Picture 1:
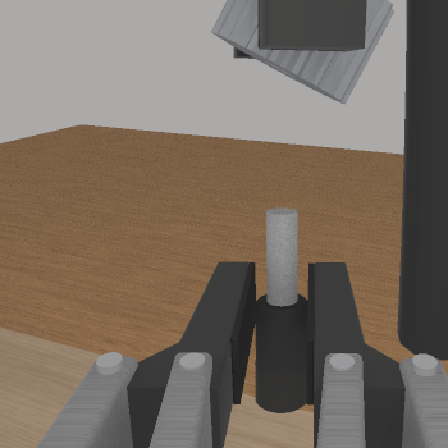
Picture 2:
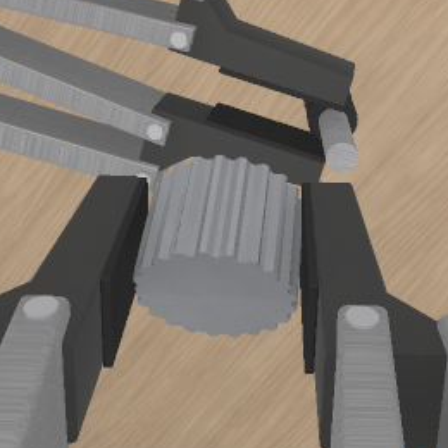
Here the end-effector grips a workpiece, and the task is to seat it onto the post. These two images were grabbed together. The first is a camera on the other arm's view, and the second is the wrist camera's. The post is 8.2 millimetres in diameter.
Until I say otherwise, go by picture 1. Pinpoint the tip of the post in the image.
(282, 211)

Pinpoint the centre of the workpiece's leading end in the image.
(279, 69)

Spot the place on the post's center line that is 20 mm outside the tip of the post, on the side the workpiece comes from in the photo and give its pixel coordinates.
(281, 134)

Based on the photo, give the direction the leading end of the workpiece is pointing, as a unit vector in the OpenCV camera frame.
[-0.47, 0.88, 0.08]

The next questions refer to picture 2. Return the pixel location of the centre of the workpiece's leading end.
(229, 202)

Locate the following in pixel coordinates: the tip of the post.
(342, 158)

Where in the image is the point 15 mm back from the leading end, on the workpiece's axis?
(218, 269)

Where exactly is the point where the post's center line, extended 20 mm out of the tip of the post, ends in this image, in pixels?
(351, 195)

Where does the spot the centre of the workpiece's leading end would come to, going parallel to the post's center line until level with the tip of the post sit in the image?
(234, 134)

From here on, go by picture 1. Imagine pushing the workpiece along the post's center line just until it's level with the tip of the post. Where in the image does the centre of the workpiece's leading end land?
(279, 238)

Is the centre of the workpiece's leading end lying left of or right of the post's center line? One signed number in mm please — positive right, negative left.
-1

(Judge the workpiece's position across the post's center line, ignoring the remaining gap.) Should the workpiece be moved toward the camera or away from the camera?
away from the camera

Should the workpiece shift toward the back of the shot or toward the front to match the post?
Toward the back

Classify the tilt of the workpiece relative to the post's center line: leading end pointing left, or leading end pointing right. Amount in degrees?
27.6° left

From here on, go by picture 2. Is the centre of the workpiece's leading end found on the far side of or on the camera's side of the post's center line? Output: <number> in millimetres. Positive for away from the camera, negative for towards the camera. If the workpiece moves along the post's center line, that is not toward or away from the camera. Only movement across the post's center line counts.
-9

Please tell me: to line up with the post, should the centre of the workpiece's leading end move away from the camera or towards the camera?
Away

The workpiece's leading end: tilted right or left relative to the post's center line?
Right

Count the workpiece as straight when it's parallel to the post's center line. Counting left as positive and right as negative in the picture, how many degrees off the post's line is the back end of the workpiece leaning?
8.3°
